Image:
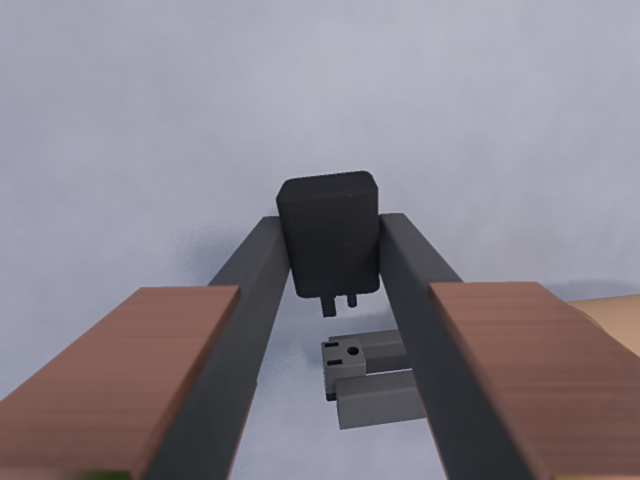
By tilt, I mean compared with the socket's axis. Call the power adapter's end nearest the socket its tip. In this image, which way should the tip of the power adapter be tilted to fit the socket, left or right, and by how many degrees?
Left, 4 degrees
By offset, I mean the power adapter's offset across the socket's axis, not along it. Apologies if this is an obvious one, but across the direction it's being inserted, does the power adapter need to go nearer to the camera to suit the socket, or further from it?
further
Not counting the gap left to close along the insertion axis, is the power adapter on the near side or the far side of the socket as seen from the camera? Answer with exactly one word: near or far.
near
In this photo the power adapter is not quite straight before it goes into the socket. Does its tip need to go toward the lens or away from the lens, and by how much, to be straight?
Toward the lens, 8°
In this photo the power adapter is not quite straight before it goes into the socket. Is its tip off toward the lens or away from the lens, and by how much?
Away from the lens, 8°
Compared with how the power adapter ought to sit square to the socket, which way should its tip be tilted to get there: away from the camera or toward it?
Toward it
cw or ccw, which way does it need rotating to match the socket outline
ccw
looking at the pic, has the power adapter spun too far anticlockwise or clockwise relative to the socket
clockwise
